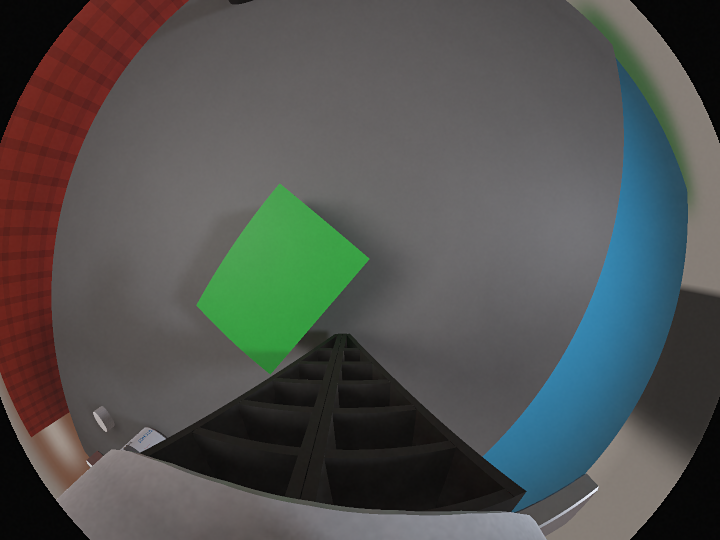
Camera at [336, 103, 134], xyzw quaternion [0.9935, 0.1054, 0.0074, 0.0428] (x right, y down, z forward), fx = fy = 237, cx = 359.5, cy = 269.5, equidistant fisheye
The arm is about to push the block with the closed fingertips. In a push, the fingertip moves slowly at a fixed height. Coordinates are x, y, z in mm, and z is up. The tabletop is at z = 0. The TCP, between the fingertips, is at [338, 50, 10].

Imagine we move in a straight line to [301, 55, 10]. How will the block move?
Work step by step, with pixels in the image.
The push goes from [342, 344] to [280, 321].
In the image, it goes mostly left.
The center of mass is at [283, 279]. Projected to the push's height, it's at [289, 277].
The push's line passes below the center of mass.
Pushing left, below the center of mass, turns it clockwise.
Answer: It slides, and turns clockwise by about 35° (seen from above).

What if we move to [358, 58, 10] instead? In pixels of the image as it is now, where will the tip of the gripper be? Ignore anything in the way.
[381, 337]

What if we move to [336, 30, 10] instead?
[332, 373]

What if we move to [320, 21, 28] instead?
[298, 396]

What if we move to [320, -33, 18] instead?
[294, 446]

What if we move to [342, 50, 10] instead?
[349, 345]
